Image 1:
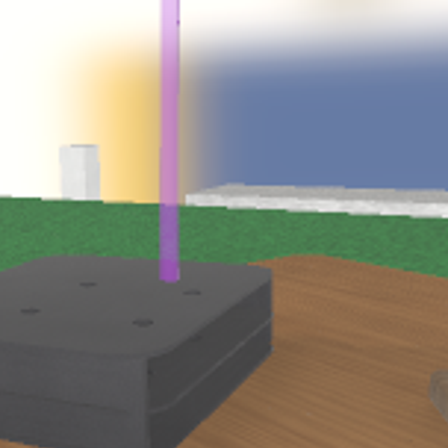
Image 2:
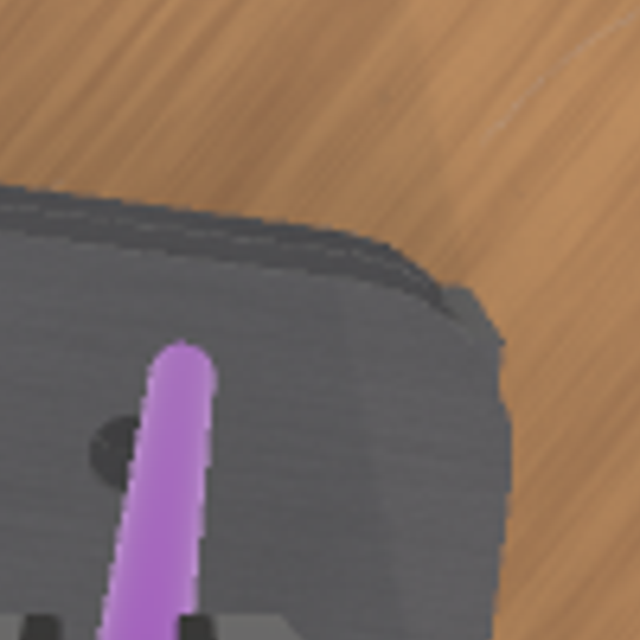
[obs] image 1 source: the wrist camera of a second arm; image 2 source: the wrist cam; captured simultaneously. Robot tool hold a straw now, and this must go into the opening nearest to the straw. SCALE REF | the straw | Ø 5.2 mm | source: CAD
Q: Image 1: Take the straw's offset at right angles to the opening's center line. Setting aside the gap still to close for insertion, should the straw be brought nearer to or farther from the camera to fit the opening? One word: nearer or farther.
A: farther
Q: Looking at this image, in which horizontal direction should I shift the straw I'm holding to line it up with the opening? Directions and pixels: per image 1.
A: To the left.
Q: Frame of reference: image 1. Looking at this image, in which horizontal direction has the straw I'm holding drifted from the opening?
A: To the right.
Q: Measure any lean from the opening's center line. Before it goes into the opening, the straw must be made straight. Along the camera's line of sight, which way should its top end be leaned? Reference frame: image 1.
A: Toward the camera
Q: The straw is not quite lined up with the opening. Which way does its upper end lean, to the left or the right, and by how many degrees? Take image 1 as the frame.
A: To the right, 2°
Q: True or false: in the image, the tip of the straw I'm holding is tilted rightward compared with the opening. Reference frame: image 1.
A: False
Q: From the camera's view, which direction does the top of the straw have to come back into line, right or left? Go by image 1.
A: Left
